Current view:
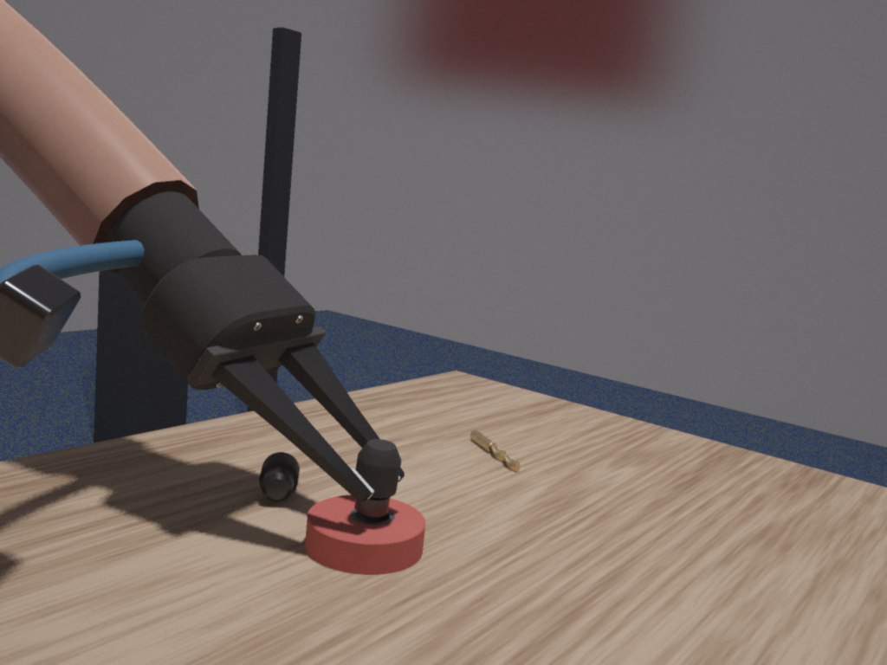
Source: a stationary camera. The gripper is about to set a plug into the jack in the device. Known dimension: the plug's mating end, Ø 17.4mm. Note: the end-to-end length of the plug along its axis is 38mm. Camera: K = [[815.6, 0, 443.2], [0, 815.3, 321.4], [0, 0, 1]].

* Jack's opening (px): [372, 515]
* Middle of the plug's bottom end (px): [370, 513]
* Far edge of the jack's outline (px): [373, 508]
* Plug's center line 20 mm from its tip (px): [376, 477]
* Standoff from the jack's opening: 3 mm

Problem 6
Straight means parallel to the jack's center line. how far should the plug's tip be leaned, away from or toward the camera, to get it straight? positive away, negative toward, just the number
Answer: -3°

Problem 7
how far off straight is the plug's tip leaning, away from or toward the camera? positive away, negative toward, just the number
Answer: +3°

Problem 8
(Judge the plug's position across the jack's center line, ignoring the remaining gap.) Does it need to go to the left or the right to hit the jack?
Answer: right

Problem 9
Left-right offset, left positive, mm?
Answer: 1 mm

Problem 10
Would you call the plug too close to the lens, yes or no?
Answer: Yes

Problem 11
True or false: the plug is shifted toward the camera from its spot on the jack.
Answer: True

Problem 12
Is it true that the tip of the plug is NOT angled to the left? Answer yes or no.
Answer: no

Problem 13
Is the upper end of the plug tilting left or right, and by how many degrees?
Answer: Right, 4 degrees
